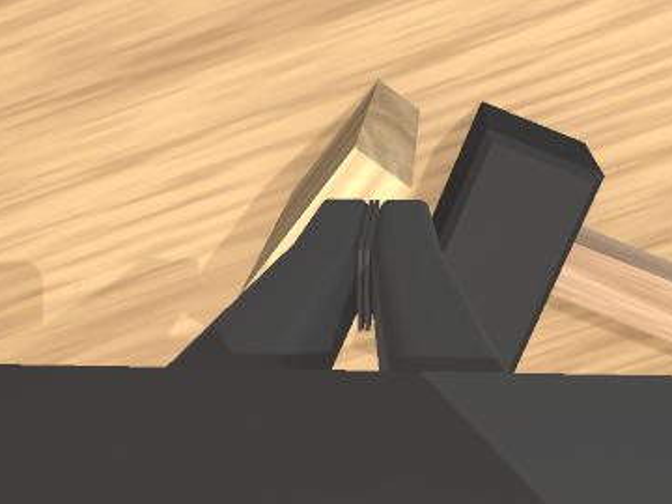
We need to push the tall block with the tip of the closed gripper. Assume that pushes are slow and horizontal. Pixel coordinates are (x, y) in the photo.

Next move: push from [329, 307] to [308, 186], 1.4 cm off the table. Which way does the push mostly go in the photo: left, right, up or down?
up

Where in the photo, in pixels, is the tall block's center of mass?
[341, 191]

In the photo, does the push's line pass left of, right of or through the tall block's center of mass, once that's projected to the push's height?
Left of it

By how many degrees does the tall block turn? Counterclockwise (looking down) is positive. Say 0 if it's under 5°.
-23
